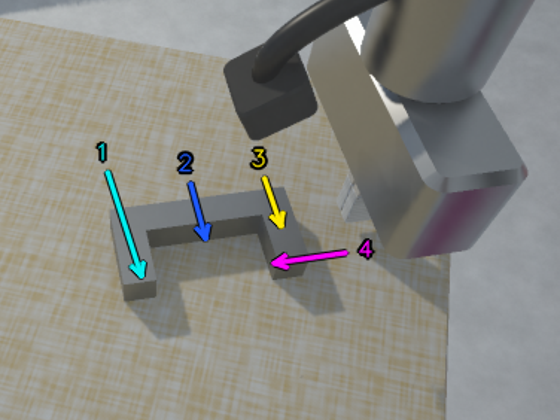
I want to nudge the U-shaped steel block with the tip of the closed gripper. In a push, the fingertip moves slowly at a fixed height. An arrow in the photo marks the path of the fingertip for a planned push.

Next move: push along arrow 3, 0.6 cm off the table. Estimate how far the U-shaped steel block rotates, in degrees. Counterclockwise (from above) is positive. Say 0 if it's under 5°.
-20
